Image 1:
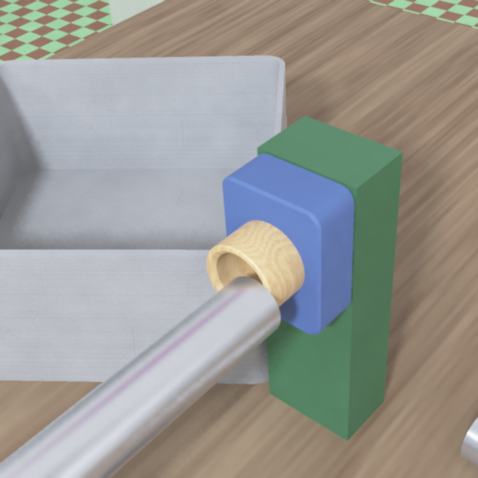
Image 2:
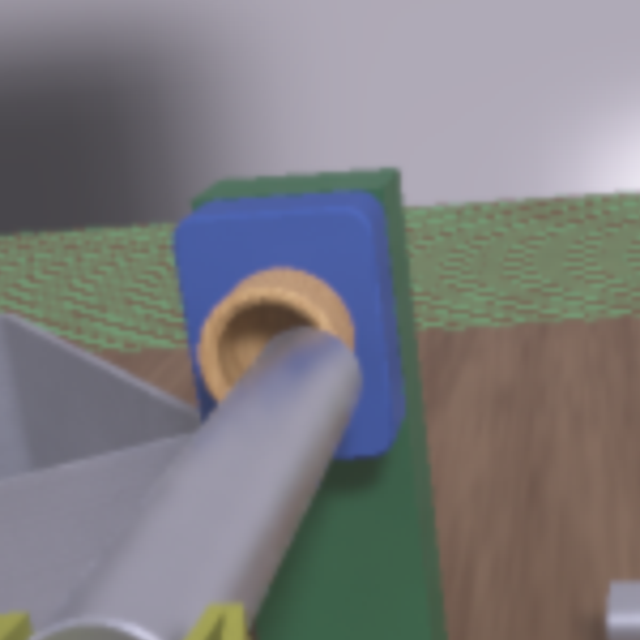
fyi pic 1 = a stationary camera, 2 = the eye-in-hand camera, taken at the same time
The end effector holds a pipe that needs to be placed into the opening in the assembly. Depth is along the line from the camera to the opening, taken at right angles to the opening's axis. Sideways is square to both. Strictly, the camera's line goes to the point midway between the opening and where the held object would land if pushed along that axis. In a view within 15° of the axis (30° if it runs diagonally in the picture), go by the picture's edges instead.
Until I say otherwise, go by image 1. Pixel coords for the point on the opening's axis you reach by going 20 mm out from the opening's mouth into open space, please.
(187, 323)
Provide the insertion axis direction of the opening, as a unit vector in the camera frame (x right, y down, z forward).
[0.65, -0.50, 0.57]
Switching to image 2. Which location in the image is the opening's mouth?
(269, 359)
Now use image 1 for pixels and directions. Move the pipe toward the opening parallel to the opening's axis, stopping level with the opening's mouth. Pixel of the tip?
(255, 303)
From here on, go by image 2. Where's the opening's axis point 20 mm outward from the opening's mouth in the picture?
(244, 394)
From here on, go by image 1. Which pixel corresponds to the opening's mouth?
(237, 283)
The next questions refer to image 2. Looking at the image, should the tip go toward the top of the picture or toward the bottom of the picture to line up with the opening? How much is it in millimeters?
Up, 3.4 mm
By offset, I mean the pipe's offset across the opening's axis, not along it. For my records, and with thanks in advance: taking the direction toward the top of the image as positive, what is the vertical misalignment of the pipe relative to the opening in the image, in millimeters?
-3.4 mm
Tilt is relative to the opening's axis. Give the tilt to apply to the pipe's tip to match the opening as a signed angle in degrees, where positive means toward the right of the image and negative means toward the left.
+2°
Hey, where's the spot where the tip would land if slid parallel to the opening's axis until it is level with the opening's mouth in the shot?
(309, 380)
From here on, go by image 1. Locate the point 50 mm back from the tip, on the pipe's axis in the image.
(123, 414)
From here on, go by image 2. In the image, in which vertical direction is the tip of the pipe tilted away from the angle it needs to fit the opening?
Down
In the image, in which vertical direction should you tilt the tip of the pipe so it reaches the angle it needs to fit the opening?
Up
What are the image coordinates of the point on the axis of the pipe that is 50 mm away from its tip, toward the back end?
(254, 466)
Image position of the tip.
(308, 381)
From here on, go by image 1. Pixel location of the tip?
(254, 304)
